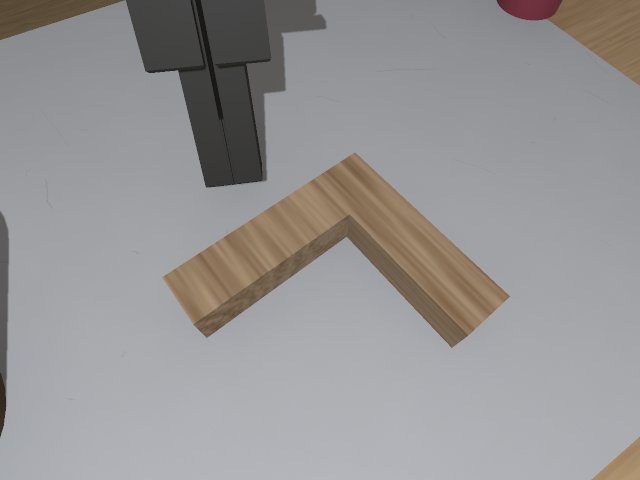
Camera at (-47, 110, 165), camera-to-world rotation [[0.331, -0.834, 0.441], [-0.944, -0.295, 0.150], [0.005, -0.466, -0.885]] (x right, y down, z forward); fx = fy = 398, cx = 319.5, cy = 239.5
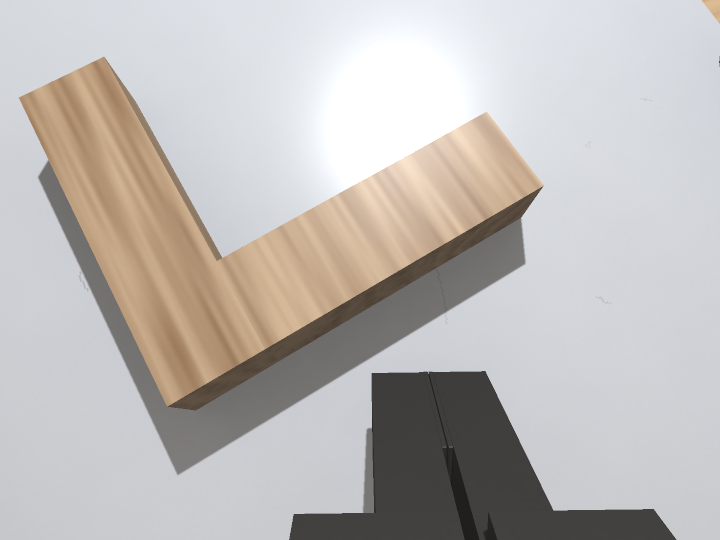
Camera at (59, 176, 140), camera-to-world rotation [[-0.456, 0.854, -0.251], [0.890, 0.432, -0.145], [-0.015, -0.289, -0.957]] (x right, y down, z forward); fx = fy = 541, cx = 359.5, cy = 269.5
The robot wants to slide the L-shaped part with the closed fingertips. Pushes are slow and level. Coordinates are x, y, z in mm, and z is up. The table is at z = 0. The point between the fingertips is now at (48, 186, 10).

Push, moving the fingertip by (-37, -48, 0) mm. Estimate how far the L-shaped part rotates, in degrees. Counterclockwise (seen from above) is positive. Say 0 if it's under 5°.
22
